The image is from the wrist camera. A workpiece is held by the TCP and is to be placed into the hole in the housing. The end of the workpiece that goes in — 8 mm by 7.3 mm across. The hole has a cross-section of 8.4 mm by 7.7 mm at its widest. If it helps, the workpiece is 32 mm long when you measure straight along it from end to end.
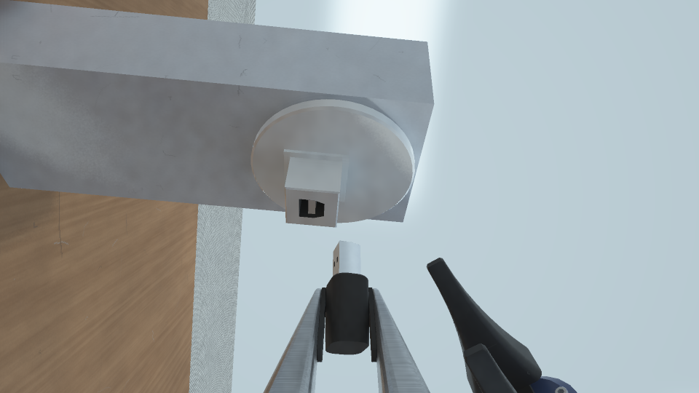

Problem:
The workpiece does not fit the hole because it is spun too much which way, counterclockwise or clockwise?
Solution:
clockwise

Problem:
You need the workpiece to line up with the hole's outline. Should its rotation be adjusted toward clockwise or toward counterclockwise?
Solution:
It should be adjusted toward counterclockwise.

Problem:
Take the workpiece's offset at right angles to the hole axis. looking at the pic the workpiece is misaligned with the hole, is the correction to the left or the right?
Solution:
to the left

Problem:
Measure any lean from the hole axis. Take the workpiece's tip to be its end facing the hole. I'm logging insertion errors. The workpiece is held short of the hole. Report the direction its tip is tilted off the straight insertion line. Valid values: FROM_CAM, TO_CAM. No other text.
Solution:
TO_CAM

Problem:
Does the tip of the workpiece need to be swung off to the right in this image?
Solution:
Yes.

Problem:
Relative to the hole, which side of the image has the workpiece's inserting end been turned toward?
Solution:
Left

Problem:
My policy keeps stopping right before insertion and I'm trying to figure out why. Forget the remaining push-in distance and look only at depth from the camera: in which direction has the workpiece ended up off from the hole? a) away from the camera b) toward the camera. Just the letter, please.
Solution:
a

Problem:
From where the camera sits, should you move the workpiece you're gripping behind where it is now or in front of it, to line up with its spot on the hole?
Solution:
In front
